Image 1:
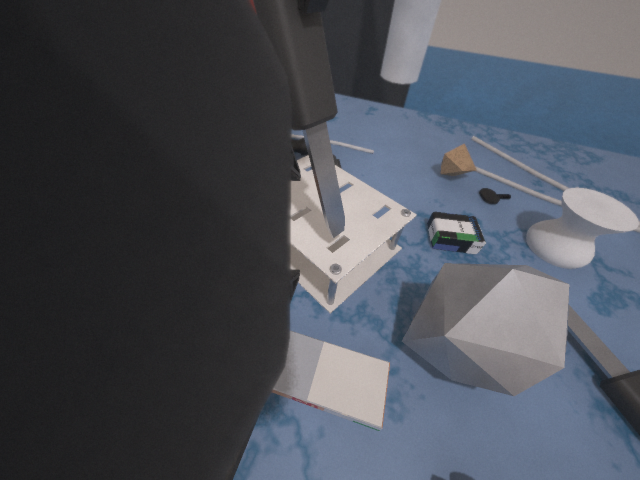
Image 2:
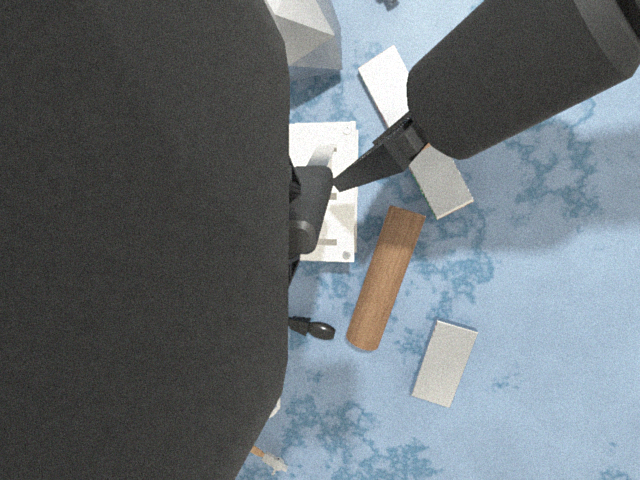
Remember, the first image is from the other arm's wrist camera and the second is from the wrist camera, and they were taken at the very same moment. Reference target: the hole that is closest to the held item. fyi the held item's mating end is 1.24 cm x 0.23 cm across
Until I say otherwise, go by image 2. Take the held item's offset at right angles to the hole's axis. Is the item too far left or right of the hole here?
right

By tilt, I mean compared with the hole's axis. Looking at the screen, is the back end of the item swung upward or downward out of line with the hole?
downward
